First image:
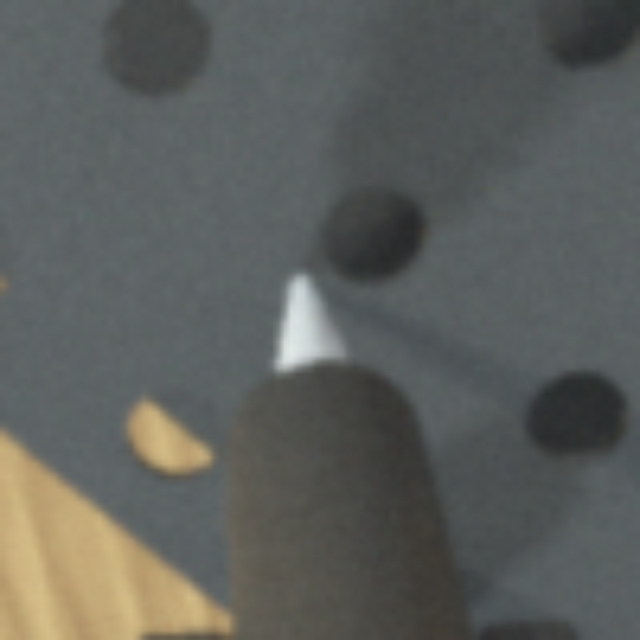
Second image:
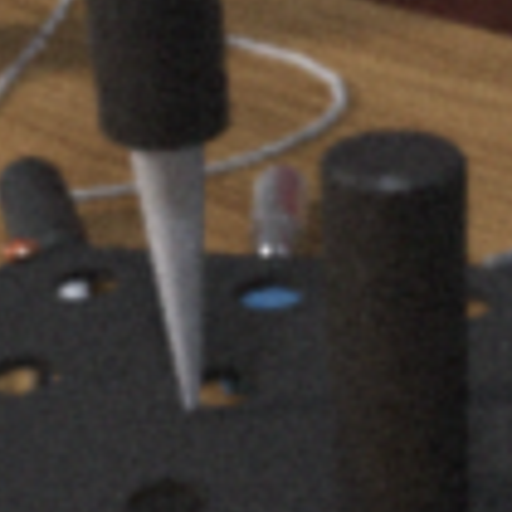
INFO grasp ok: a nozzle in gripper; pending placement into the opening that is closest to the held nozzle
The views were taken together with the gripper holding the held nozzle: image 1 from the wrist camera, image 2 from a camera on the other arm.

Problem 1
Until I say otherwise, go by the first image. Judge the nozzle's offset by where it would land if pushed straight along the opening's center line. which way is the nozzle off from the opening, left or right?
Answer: left
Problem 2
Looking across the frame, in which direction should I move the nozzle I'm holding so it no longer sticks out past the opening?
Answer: To the right.
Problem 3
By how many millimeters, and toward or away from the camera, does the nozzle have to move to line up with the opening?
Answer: 3.5 mm toward the camera.
